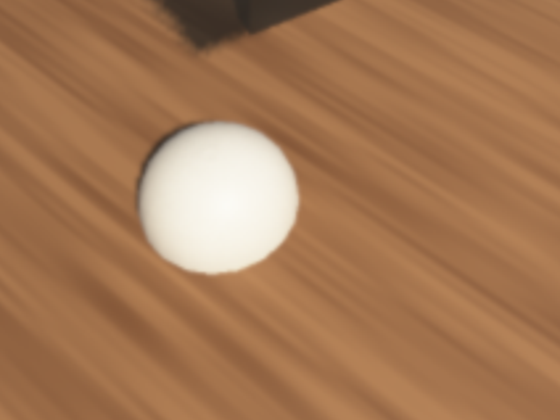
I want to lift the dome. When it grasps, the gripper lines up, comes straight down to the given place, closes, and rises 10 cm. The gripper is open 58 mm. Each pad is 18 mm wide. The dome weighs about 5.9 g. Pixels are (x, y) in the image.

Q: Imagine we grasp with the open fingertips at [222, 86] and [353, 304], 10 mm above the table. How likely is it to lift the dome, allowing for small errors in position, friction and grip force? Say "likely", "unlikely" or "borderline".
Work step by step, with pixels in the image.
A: Way in: clear.
The fingers overlap it by 6 mm from their tips.
They meet a corner or a slope.
That's too steep for friction to hold.
Answer: unlikely
